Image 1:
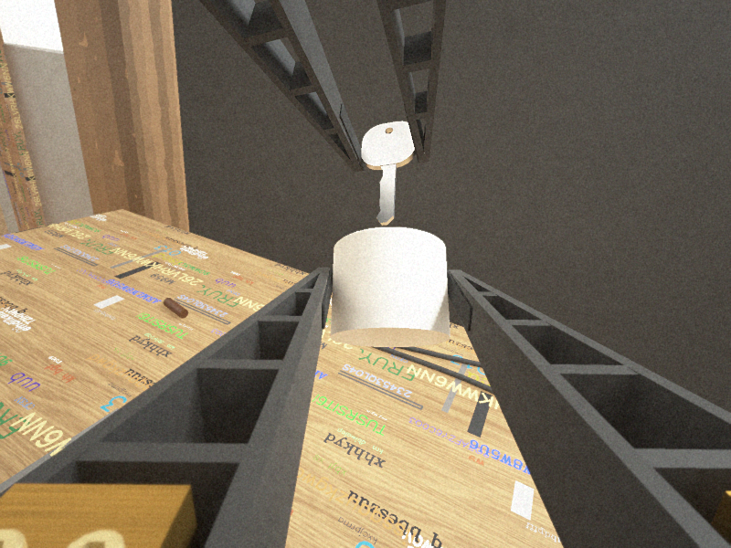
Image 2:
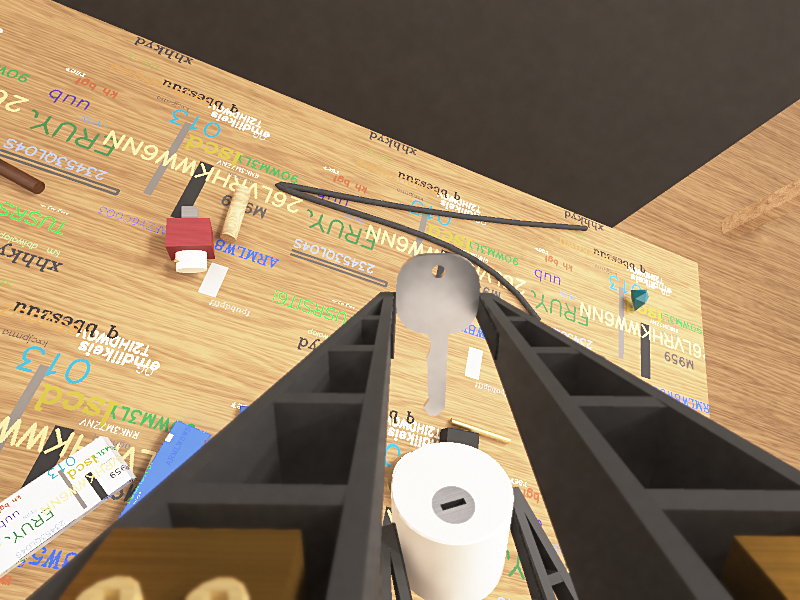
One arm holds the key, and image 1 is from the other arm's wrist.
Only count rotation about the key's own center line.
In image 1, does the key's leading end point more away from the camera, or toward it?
toward

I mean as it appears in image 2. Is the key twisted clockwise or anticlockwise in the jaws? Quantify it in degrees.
0°
